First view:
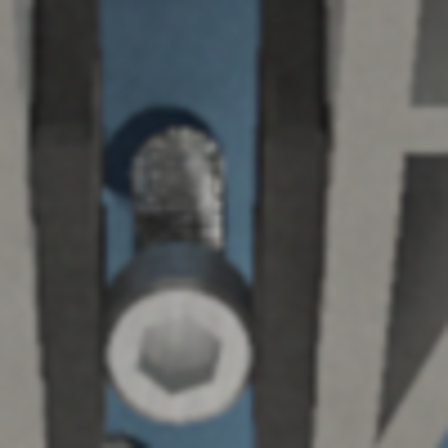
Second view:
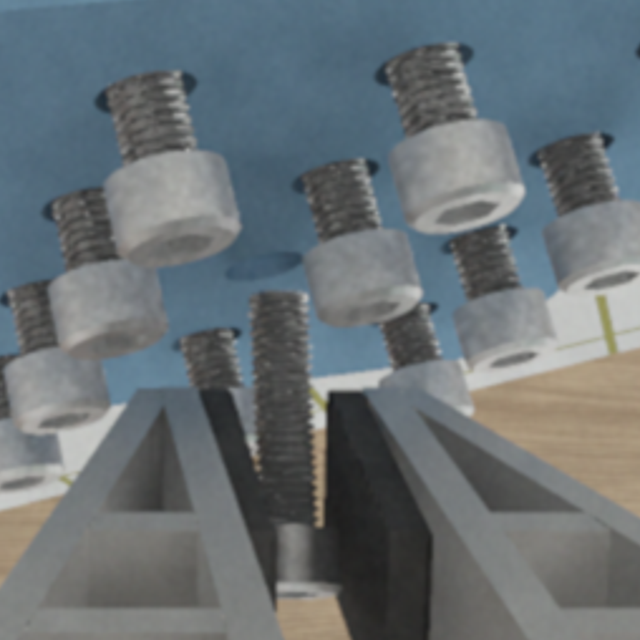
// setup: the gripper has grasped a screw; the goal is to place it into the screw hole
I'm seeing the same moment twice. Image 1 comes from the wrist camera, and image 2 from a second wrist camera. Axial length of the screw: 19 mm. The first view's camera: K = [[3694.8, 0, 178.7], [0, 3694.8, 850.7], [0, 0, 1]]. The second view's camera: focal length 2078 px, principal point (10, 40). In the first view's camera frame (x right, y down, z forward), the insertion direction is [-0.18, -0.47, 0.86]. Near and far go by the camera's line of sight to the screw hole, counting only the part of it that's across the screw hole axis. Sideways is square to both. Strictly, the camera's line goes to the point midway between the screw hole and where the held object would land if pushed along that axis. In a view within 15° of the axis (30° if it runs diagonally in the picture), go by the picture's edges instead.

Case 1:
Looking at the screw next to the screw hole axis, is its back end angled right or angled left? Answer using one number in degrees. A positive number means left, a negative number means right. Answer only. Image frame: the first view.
11
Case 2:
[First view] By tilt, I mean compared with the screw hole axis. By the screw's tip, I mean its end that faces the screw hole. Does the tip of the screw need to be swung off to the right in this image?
No.
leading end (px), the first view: (179, 170)
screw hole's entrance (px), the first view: (162, 164)
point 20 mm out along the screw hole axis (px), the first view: (252, 322)
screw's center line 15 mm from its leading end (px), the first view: (179, 314)
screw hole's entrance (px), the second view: (264, 266)
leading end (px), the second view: (278, 296)
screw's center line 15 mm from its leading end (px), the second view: (289, 531)
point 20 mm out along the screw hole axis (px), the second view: (339, 571)
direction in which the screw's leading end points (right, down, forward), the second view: [0.00, -0.93, 0.36]
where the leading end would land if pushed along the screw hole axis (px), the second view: (270, 263)
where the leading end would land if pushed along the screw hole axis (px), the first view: (170, 154)
